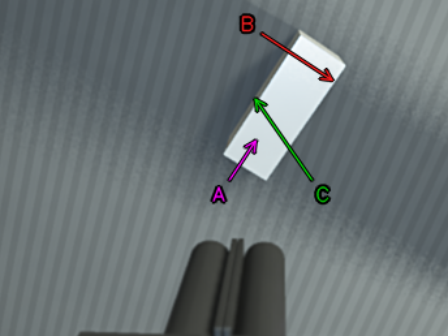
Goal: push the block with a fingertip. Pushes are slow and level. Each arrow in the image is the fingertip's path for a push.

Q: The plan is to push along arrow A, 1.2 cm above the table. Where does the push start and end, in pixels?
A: From [229, 179] to [255, 141]

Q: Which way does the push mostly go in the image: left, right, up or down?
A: up

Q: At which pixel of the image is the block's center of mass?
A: [282, 103]

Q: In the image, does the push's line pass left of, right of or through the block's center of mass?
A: Through it

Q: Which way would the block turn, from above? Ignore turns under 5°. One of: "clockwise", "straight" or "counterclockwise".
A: straight
